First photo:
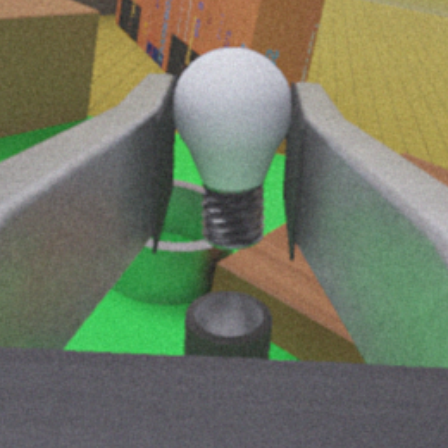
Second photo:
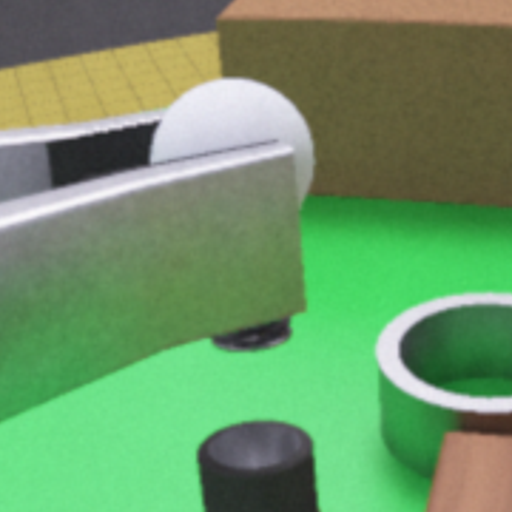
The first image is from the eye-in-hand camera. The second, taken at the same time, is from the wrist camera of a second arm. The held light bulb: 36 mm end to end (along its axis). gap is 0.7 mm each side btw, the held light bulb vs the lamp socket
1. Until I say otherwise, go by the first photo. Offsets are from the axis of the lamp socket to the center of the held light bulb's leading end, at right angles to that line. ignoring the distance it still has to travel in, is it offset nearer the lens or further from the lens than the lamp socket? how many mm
further from the lens, 1.2 mm
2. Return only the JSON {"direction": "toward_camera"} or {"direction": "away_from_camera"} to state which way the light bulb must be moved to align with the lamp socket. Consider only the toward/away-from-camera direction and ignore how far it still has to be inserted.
{"direction": "toward_camera"}
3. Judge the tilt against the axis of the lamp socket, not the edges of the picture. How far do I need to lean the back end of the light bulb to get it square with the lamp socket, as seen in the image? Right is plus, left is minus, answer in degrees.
4°
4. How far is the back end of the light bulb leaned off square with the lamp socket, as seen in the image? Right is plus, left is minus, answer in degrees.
-4°
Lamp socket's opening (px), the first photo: (229, 314)
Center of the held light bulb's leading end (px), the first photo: (233, 236)
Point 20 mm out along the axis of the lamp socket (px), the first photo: (234, 222)
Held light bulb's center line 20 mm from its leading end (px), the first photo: (232, 136)
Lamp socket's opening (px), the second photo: (254, 445)
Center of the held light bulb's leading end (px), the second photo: (251, 339)
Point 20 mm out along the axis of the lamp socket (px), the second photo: (240, 317)
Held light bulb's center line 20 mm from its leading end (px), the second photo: (236, 199)
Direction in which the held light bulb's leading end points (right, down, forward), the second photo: [0.09, 0.90, 0.43]
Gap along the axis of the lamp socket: 0.0164 m
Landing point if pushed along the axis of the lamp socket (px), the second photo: (262, 443)
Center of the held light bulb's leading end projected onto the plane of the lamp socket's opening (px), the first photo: (229, 311)
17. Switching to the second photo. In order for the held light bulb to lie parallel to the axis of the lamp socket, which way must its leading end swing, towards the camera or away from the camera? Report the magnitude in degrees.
4° away
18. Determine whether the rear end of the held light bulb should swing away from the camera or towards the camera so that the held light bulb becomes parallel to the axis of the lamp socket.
Towards
